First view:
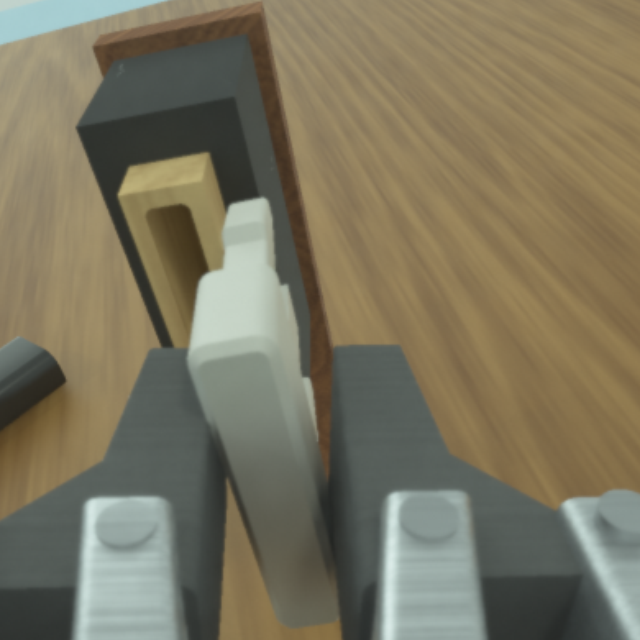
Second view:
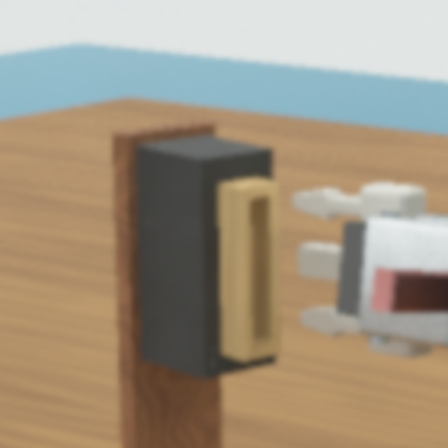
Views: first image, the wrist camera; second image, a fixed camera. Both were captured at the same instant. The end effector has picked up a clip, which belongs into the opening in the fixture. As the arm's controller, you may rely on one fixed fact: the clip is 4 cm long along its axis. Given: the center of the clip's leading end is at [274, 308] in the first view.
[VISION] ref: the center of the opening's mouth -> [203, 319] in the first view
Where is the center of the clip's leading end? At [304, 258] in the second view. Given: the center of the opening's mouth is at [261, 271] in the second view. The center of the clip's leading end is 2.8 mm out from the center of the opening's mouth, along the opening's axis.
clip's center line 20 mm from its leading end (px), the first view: [275, 392]
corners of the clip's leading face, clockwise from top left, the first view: [227, 204], [267, 196], [313, 395], [280, 401]
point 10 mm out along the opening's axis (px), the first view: [195, 362]
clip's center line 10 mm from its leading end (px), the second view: [332, 262]
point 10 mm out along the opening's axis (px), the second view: [287, 278]
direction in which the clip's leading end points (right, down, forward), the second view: [-0.76, -0.07, 0.65]
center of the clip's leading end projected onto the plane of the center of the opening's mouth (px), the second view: [297, 257]
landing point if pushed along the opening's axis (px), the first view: [275, 297]
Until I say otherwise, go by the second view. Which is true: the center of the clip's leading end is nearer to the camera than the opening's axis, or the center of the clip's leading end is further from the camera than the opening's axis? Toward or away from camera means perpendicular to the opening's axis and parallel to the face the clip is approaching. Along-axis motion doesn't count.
further
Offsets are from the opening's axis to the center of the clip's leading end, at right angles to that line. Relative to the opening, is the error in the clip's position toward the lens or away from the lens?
Away from the lens
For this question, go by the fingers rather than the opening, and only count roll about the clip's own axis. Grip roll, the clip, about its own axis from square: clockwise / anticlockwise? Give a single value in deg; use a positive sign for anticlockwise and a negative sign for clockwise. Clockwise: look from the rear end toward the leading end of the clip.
11
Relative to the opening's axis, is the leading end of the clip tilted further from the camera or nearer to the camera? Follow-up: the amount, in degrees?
2° nearer
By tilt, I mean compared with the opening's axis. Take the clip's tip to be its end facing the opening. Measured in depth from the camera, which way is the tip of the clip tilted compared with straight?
Toward the camera
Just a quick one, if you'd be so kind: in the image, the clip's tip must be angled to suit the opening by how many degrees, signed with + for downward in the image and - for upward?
-5°
